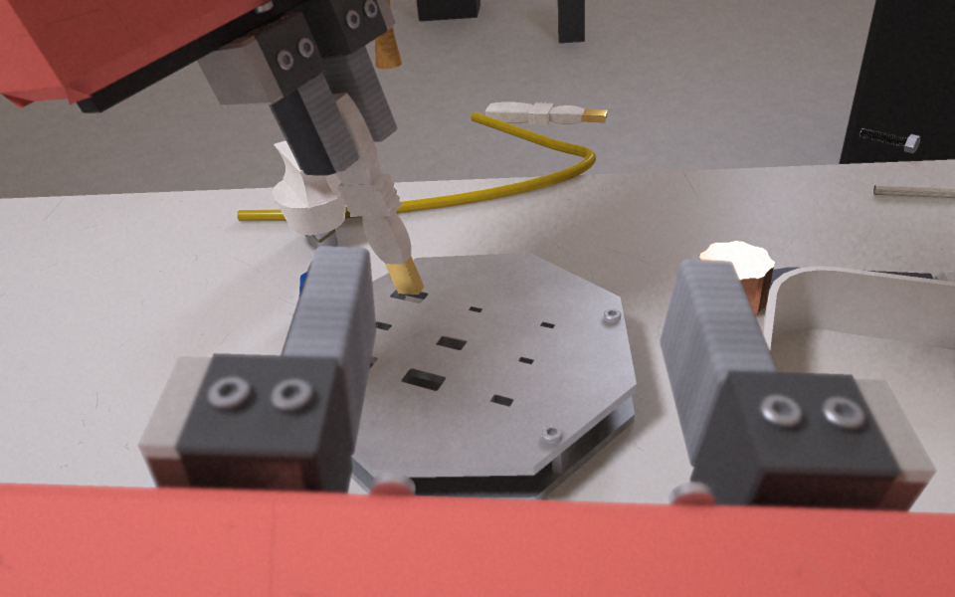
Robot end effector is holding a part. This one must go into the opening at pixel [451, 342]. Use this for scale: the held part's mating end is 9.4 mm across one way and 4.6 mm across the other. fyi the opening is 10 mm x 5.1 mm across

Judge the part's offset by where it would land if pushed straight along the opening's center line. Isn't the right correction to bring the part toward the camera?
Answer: Yes

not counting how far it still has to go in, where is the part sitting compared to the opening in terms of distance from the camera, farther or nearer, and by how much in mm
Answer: farther, 17.6 mm

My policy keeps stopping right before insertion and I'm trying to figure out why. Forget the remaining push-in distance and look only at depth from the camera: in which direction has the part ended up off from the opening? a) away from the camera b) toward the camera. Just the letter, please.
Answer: a

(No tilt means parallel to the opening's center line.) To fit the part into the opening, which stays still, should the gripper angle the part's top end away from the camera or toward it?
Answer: Angle the top end 3 degrees toward the camera.

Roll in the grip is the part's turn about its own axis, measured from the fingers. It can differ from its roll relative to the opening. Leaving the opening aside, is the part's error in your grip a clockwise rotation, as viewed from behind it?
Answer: No

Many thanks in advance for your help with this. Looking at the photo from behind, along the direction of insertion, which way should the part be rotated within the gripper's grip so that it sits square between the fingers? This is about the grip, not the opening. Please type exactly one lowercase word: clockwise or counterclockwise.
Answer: clockwise

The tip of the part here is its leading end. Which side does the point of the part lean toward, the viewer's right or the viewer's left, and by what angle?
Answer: The viewer's right, 12°

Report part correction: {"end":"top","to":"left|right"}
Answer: {"end":"top","to":"right"}

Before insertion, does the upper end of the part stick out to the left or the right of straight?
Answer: left

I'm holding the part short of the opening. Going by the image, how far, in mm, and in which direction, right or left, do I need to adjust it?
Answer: 11.1 mm, right
